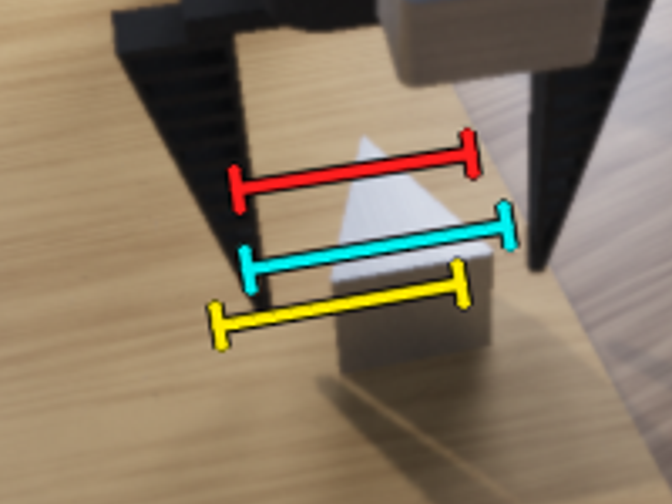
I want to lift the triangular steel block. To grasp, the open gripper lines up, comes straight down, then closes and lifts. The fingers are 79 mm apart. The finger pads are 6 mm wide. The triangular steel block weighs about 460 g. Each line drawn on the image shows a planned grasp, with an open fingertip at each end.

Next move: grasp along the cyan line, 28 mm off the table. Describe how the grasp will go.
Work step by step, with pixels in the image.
Open fingertips: (247, 269) and (506, 225)
Way in: clear.
The fingers overlap it by 9 mm from their tips.
Width at the pads: 33 mm
Once gripped, the pads press on it about 20° from head-on.
Weight: about 460 g
Center of mass: (397, 266), 1 mm horizontally from the middle of where it's gripped
The pads can hold that.
Answer: It's held firmly, and lifts cleanly.
